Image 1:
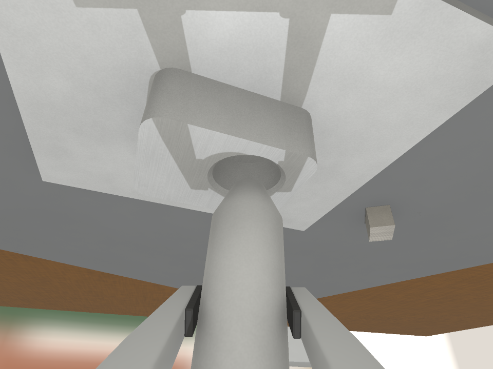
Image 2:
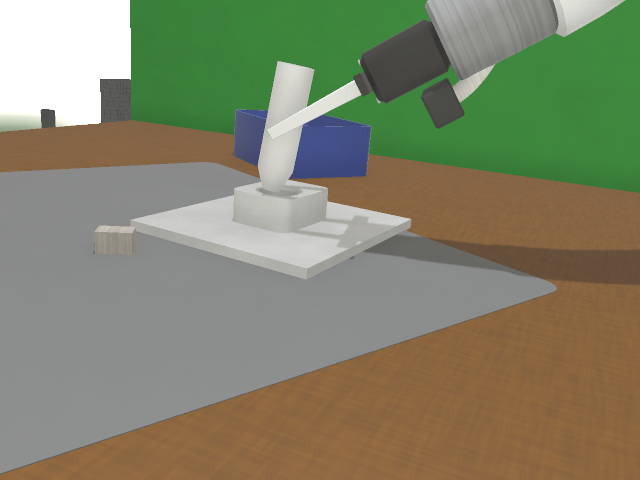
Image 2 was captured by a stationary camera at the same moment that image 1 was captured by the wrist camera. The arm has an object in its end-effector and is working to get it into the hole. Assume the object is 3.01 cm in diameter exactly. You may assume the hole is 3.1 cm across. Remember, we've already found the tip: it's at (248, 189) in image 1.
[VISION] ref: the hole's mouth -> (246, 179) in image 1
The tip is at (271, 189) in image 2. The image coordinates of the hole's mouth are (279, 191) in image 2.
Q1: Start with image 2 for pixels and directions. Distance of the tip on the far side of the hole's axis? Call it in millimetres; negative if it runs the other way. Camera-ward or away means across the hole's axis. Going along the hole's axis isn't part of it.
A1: 0.6
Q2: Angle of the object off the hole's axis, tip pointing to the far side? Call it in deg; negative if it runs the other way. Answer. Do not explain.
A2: 1
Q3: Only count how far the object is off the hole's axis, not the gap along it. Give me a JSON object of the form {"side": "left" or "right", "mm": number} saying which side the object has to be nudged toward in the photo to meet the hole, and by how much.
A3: {"side": "right", "mm": 6.8}
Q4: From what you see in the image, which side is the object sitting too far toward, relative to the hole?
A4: The left
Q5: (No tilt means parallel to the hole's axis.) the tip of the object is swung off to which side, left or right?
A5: left
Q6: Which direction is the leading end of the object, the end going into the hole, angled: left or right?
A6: left
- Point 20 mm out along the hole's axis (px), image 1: (245, 219)
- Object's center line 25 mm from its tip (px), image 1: (246, 236)
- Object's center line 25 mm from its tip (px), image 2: (276, 160)
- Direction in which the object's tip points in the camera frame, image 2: [-0.22, 0.93, 0.29]
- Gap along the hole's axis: 1.2 mm
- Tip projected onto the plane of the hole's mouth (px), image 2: (271, 190)
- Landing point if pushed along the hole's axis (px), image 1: (248, 187)
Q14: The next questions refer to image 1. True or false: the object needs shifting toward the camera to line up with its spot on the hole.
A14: True
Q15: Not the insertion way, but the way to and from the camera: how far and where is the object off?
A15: 6.8 mm too far from the camera
